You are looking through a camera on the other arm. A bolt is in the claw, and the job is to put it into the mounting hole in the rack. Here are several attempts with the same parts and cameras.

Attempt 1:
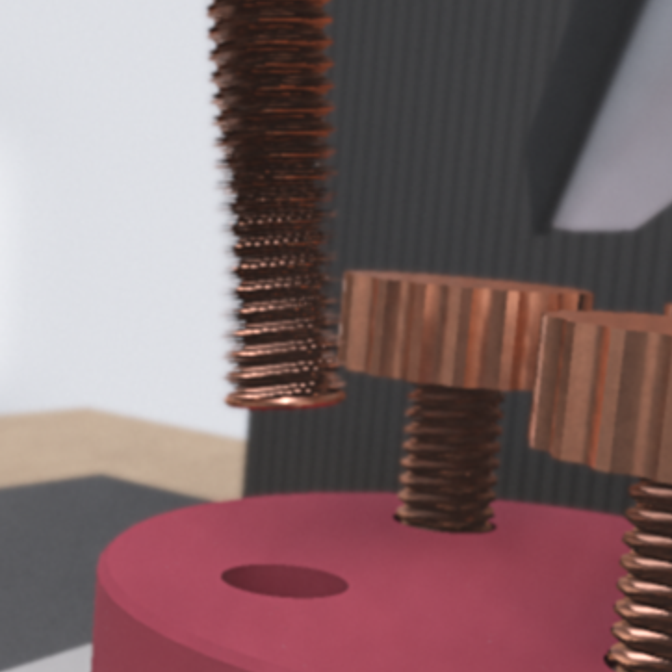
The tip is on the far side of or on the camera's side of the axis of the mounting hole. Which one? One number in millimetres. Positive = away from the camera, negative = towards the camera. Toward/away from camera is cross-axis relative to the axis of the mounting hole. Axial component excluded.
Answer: 0.6
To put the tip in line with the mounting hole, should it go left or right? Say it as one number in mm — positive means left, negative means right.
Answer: -2.4
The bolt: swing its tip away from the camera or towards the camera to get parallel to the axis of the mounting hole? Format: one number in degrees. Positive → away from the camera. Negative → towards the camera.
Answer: 1.8
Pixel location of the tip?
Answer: (284, 403)
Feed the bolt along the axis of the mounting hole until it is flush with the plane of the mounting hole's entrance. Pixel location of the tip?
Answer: (270, 578)

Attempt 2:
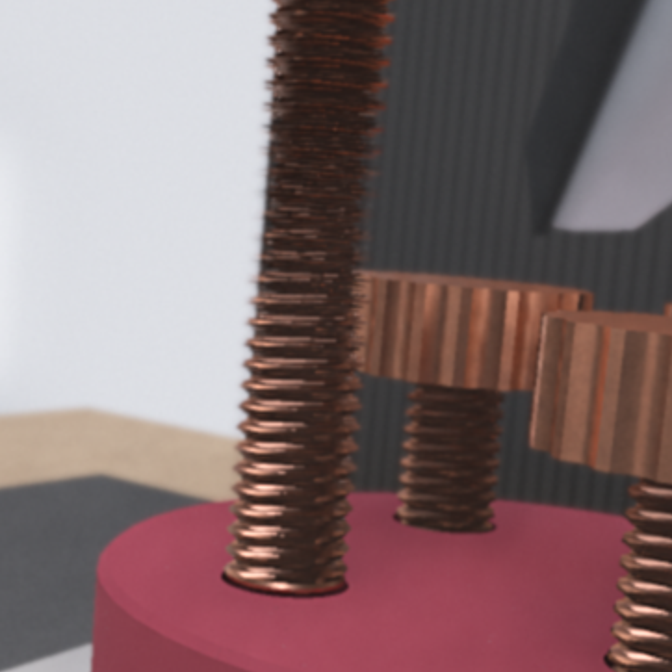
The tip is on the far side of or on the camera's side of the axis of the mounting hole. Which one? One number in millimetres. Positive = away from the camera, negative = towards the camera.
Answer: 0.0
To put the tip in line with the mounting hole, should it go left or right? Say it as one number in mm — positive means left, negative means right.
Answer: 0.0
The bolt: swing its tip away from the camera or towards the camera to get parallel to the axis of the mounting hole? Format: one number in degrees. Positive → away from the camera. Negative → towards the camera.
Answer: 0.0
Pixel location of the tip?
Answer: (285, 579)
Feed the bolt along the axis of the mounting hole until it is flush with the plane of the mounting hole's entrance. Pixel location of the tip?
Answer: (284, 580)

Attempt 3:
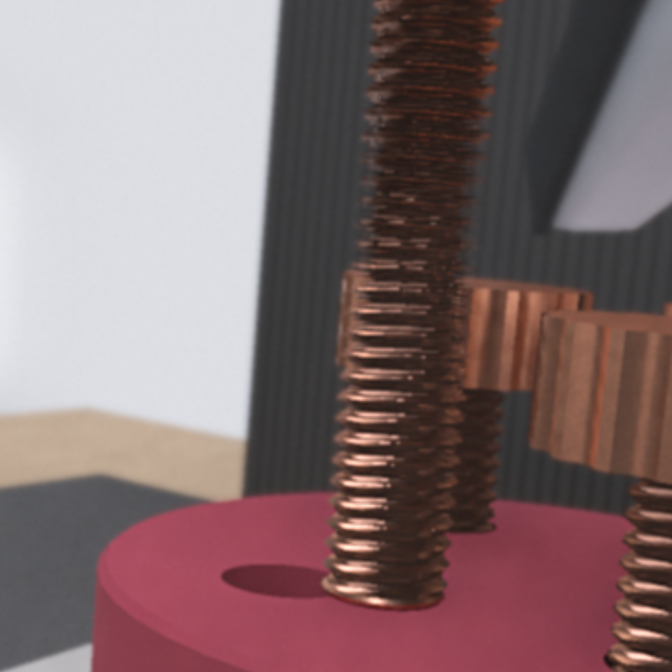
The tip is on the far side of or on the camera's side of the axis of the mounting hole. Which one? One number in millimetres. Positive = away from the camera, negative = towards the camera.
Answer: -3.7
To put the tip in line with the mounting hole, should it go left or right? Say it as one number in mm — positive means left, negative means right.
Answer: 15.7
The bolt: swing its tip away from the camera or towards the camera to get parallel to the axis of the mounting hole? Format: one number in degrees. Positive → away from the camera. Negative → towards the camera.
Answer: 0.0
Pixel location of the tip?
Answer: (383, 594)
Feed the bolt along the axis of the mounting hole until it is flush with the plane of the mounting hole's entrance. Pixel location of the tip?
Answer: (383, 595)

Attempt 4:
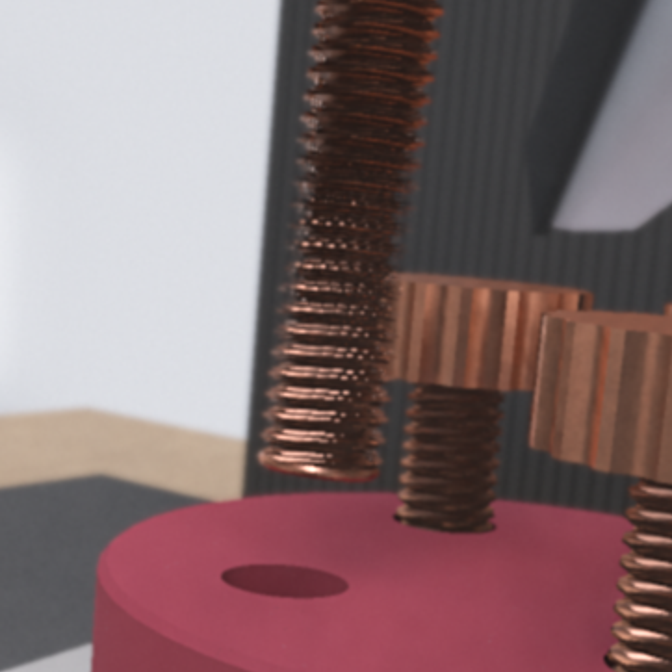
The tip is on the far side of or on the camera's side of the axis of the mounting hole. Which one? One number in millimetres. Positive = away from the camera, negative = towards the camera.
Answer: -1.2
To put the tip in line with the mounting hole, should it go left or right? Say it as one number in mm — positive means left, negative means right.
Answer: 3.8
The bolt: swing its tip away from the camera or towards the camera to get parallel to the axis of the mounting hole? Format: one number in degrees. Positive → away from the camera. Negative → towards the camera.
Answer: 1.6
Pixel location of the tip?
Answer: (318, 469)
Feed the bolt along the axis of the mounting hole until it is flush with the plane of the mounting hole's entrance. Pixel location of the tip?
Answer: (308, 584)
